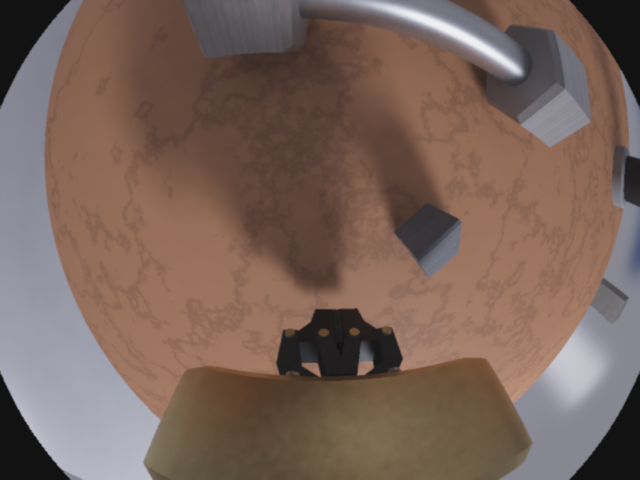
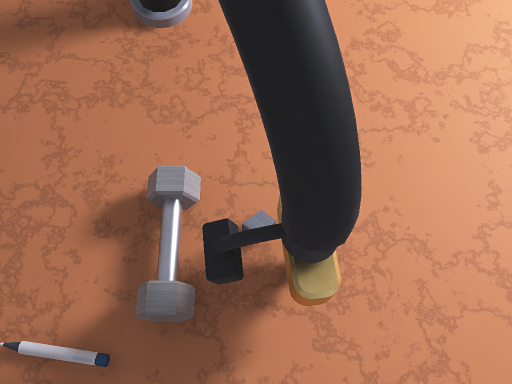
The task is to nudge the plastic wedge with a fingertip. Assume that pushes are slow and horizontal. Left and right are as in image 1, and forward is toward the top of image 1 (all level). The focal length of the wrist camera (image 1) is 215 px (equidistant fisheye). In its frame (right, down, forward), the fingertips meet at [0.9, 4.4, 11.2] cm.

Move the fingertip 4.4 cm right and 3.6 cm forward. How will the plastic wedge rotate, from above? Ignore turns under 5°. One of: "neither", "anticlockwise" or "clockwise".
anticlockwise

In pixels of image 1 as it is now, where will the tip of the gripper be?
[424, 261]

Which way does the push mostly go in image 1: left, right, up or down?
right

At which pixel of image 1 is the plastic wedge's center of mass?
[432, 243]

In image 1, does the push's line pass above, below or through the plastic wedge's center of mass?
Below it
